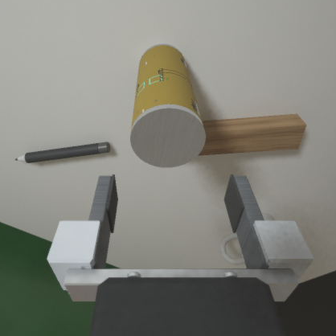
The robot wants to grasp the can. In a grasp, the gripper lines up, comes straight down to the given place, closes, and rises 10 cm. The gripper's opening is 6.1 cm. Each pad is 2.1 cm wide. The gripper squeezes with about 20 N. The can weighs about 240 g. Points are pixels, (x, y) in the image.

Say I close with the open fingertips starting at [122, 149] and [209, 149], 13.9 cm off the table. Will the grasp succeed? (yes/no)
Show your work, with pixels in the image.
Way in: clear.
Between the pads: nothing. They close 0.5 cm short of it.
Answer: no
